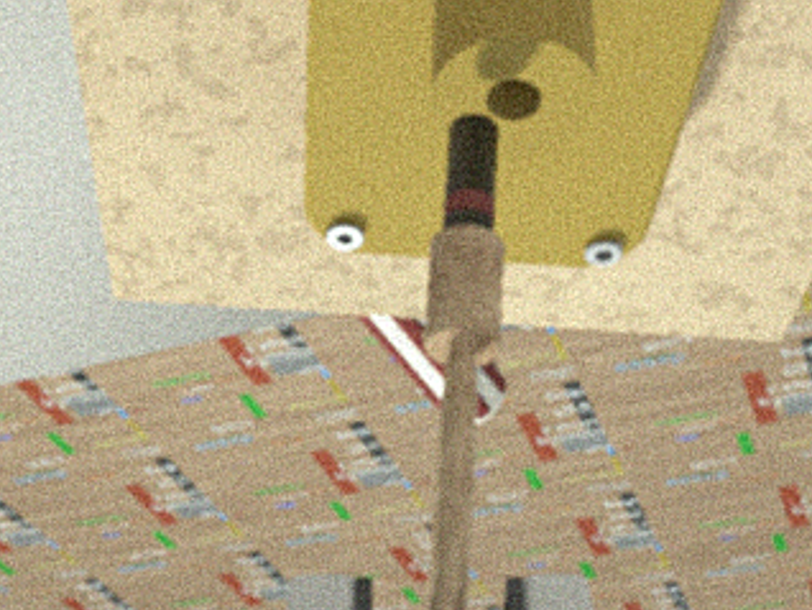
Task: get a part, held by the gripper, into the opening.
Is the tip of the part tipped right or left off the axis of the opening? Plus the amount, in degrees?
right, 2°
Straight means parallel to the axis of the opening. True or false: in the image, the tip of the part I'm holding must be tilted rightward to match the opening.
False
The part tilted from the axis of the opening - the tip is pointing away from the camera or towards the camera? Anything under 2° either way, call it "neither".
towards
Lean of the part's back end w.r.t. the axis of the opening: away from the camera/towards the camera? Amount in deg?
away, 5°
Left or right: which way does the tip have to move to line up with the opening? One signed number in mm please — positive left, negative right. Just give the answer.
-4.0
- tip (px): (473, 128)
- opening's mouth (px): (513, 100)
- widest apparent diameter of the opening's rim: 57 px
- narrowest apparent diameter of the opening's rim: 41 px
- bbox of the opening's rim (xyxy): [485, 79, 542, 120]
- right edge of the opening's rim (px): (542, 99)
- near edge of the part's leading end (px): (473, 112)
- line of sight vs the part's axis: 50°
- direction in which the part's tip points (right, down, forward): [0.07, -0.89, 0.45]
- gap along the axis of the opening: 3.9 mm
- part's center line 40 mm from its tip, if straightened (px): (472, 478)
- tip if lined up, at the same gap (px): (514, 129)
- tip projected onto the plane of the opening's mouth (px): (473, 99)
